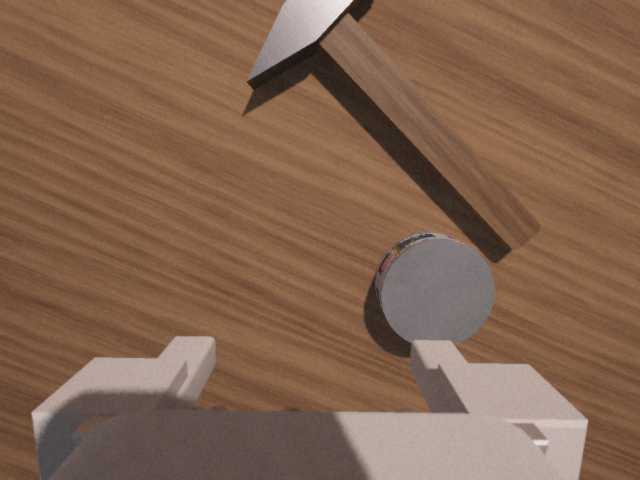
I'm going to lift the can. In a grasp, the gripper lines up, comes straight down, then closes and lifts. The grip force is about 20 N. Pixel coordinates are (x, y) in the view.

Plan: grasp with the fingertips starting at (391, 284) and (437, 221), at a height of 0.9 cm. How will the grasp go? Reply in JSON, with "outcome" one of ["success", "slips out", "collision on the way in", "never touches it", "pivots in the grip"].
{"outcome": "collision on the way in"}
